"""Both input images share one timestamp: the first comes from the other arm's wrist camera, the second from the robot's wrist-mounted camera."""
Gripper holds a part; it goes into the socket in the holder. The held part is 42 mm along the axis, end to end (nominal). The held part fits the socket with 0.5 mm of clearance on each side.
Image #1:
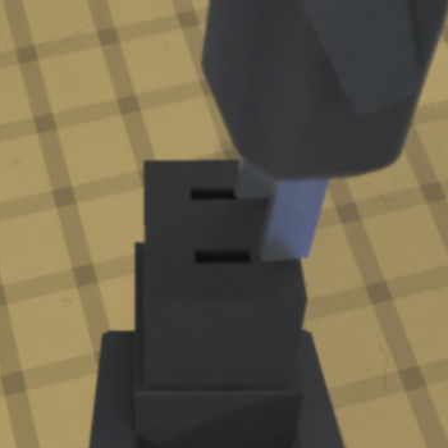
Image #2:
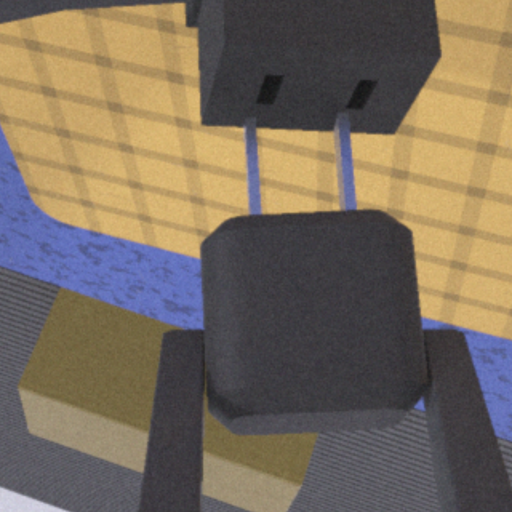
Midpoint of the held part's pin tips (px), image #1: (269, 225)
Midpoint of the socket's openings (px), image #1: (219, 224)
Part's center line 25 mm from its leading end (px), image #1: (307, 55)
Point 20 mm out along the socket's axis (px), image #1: (229, 96)
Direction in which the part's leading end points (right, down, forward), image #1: [-0.07, 0.68, 0.73]
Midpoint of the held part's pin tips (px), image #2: (295, 122)
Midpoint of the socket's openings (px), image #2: (315, 92)
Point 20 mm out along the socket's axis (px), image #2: (326, 227)
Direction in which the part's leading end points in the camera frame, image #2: [-0.05, -0.96, 0.28]
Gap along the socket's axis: 0.1 cm
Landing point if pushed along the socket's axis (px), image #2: (294, 117)
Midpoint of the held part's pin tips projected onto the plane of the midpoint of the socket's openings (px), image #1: (268, 230)

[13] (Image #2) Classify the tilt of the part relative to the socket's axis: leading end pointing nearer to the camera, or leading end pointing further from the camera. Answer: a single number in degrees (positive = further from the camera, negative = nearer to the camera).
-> -4

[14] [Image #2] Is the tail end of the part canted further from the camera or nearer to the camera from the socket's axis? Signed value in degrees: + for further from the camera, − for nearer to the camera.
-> 4

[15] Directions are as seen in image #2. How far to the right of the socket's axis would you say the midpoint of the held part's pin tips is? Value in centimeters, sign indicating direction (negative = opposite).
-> -0.3

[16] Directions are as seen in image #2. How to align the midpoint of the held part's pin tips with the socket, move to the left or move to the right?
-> Right

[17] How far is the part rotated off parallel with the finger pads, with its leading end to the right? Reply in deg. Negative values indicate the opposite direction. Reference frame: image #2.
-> -3

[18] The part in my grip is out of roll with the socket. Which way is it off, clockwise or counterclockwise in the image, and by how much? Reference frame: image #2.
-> Counterclockwise, by 10°.

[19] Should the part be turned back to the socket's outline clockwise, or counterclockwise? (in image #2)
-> clockwise

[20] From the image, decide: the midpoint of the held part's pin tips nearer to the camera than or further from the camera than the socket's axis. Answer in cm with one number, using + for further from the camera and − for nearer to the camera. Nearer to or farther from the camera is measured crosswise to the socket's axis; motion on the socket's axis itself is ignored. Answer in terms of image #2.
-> 0.6

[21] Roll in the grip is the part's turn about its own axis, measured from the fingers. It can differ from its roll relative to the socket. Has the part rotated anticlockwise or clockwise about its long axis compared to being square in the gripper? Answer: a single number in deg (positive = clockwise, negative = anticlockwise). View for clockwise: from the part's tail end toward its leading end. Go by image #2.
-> 0

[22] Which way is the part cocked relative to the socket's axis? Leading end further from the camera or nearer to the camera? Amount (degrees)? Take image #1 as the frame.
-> Nearer, 2°

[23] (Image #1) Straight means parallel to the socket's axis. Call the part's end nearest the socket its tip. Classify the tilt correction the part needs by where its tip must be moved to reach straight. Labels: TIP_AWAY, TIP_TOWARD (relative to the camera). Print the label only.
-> TIP_AWAY
